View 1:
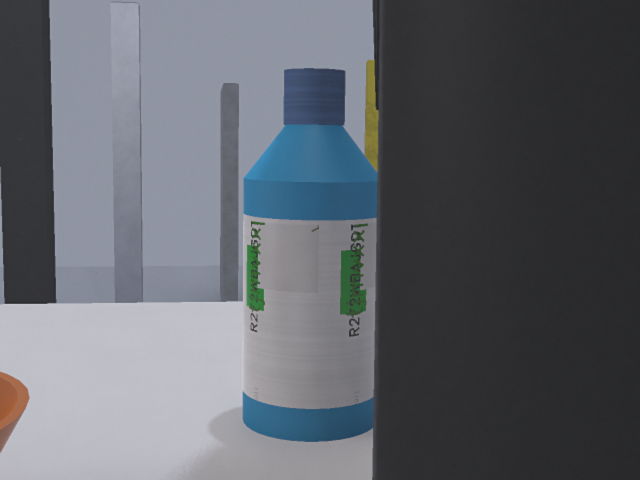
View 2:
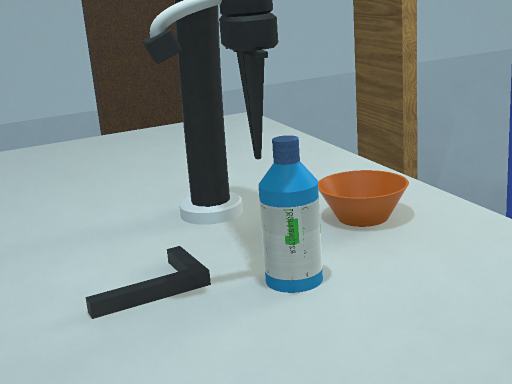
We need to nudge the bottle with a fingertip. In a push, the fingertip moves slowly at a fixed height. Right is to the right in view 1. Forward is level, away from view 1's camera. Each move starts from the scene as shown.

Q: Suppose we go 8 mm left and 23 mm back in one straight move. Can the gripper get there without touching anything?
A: Yes.

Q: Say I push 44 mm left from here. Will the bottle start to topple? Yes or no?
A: Yes
